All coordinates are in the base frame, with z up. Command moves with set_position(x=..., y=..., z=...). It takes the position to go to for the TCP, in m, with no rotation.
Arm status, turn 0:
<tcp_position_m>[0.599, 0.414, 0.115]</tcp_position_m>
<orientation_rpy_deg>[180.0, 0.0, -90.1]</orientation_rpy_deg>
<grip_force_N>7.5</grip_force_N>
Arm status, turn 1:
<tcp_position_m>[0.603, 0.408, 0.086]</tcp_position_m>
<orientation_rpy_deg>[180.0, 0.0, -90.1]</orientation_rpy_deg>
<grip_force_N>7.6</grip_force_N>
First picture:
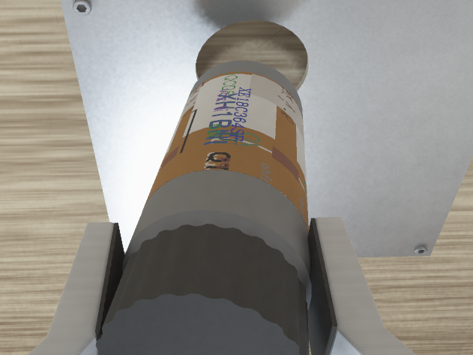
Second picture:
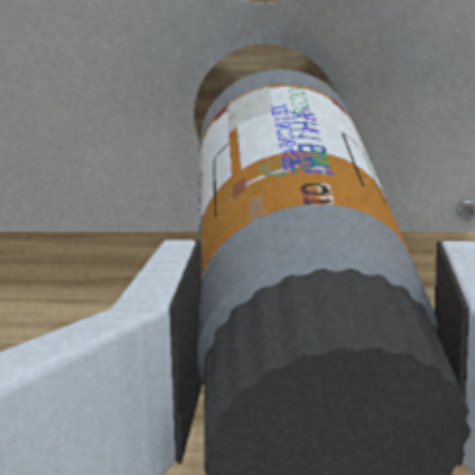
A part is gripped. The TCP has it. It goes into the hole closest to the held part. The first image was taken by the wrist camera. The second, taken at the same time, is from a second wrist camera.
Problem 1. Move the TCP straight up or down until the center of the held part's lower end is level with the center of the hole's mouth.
set_position(x=0.603, y=0.408, z=0.069)
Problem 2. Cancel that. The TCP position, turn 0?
[0.599, 0.414, 0.115]
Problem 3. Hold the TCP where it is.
set_position(x=0.603, y=0.408, z=0.086)
